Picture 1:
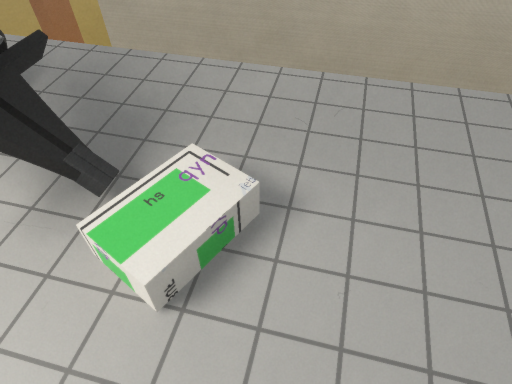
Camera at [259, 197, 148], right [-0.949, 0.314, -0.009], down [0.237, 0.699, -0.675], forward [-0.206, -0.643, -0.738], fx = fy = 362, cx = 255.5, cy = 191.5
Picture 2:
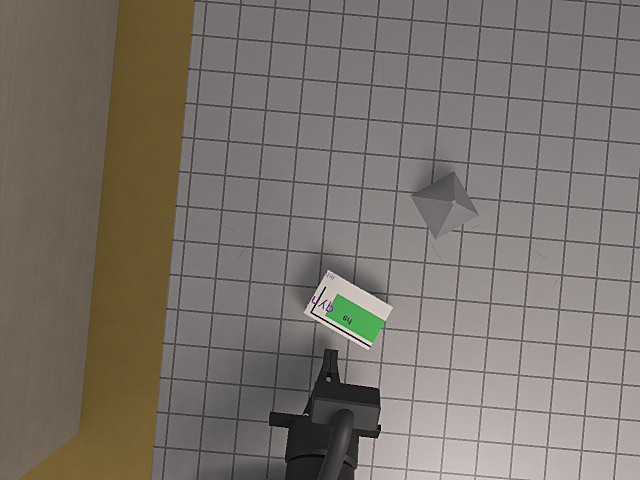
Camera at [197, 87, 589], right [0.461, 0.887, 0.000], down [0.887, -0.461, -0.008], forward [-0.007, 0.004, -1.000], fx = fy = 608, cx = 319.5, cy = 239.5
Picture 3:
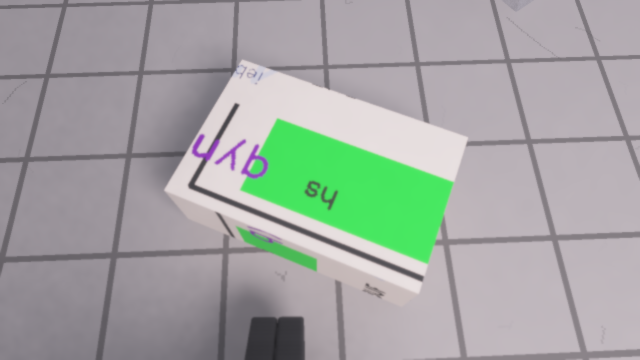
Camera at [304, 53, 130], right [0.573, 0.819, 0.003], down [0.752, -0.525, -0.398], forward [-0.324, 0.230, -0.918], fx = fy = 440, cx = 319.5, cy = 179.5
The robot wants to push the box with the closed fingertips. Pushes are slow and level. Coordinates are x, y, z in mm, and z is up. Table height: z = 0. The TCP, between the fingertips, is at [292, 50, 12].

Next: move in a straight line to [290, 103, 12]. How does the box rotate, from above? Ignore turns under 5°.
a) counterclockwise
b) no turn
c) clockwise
a
